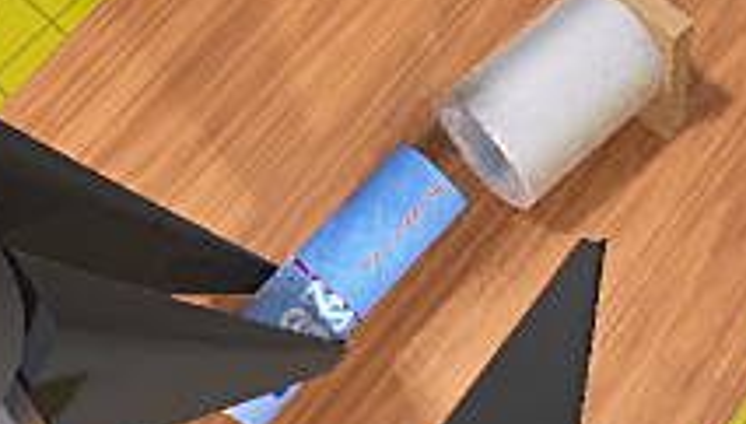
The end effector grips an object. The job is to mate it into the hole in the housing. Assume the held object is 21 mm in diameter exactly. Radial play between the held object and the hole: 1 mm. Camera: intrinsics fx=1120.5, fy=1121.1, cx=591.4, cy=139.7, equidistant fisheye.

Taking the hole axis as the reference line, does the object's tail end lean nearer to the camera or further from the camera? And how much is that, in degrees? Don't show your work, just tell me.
5° further
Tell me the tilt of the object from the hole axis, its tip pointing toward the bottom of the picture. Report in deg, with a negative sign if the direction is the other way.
-7
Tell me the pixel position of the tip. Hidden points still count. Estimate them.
[432, 172]
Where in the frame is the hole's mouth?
[480, 154]
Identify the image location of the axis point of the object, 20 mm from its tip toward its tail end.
[372, 237]
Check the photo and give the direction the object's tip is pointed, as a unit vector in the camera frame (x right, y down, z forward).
[0.65, -0.71, 0.26]
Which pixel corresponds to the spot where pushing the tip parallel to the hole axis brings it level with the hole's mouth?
[470, 141]
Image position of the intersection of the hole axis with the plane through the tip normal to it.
[443, 186]
